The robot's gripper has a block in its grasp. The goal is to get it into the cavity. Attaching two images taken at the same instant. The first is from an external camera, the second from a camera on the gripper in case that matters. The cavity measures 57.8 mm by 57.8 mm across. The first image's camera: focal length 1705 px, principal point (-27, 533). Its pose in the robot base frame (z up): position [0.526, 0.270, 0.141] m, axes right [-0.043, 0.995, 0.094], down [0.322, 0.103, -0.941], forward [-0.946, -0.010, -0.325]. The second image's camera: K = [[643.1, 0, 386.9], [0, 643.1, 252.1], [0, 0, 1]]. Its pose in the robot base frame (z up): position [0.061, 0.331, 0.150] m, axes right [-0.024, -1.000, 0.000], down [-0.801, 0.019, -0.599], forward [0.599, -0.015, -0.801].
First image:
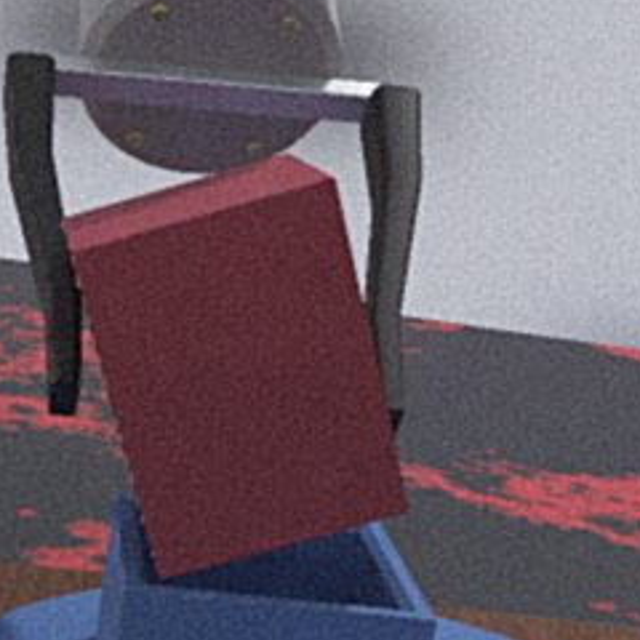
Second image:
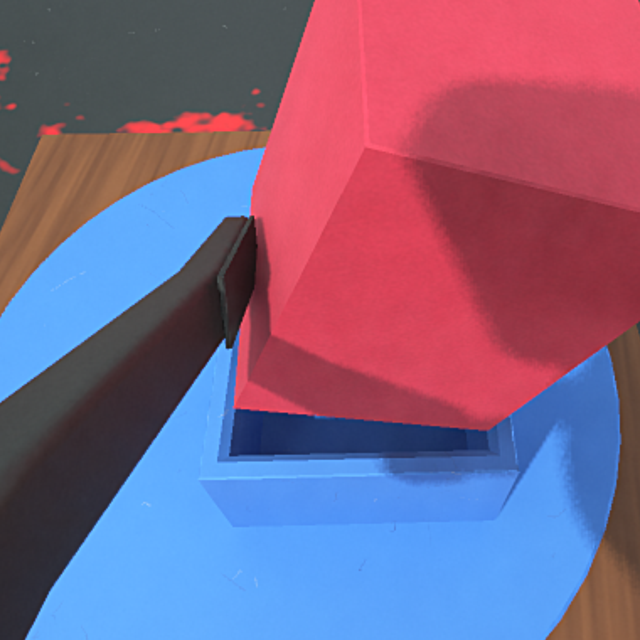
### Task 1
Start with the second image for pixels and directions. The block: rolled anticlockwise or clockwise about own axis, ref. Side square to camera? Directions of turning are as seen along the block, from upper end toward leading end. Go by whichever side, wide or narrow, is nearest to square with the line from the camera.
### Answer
Anticlockwise

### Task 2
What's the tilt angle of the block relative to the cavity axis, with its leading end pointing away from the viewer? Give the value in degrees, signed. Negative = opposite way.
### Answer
+2

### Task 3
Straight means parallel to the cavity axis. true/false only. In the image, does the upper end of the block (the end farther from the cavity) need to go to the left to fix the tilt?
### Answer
true

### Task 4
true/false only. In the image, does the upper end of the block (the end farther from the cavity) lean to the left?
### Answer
false

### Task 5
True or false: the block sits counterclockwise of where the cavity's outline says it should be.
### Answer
True.

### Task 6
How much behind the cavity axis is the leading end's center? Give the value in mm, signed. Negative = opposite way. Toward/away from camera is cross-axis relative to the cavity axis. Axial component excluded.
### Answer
+2

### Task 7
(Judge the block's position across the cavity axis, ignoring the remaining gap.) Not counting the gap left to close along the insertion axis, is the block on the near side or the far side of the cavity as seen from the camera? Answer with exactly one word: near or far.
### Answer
far
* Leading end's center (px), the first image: (264, 509)
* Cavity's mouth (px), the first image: (262, 551)
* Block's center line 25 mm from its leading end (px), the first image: (239, 410)
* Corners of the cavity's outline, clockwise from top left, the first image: (136, 502), (362, 525), (406, 608), (148, 581)
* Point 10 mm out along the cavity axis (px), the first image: (268, 512)
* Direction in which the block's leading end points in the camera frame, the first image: [0.28, 0.92, 0.29]
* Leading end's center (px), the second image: (363, 304)
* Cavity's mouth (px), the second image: (359, 334)
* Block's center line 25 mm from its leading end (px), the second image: (405, 244)
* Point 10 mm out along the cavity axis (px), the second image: (358, 313)
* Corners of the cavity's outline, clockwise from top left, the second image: (253, 244), (465, 240), (490, 446), (227, 453)
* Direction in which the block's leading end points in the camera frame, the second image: [-0.37, 0.56, 0.75]
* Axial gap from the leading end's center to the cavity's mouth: 11 mm
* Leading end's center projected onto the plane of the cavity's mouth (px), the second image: (365, 328)
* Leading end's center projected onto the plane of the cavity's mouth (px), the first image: (257, 553)
